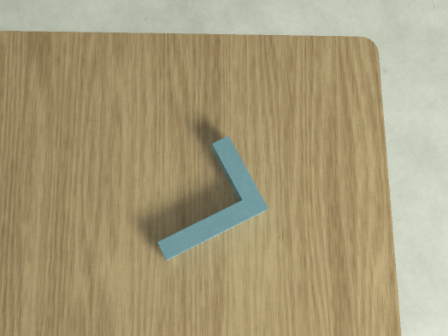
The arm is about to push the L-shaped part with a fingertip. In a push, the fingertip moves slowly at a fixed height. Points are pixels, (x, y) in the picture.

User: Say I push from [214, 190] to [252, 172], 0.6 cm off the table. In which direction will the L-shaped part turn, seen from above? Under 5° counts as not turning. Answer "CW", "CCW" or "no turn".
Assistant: CW
